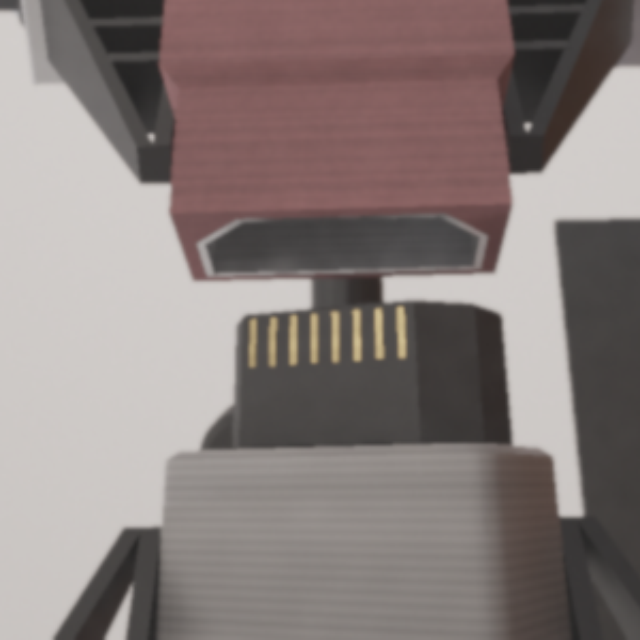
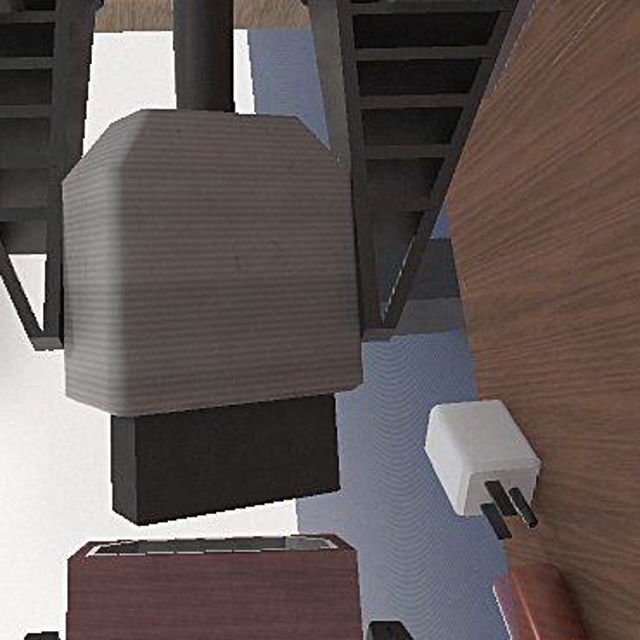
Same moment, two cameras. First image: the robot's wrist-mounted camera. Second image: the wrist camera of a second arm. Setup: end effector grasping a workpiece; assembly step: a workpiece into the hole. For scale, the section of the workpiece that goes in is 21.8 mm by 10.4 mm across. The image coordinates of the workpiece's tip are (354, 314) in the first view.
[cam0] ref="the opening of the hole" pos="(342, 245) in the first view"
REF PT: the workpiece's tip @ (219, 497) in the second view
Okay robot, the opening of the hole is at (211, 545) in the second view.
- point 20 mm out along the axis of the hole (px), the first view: (350, 523)
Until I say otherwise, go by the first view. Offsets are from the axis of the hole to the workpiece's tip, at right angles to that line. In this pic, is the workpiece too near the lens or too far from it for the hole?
Too far
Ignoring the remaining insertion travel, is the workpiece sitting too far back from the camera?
Yes.
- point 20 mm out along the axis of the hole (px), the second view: (206, 342)
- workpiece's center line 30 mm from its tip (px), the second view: (207, 195)
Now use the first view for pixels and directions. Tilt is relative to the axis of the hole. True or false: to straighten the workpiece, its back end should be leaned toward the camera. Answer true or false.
true
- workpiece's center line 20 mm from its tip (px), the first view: (361, 606)
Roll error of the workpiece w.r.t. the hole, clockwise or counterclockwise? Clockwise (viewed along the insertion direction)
counterclockwise
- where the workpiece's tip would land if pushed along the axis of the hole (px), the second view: (220, 548)
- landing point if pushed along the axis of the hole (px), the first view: (352, 258)
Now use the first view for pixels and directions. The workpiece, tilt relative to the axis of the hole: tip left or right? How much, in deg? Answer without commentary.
right, 1°
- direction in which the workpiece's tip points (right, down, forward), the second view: [0.04, 0.99, -0.15]
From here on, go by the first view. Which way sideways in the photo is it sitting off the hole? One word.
right
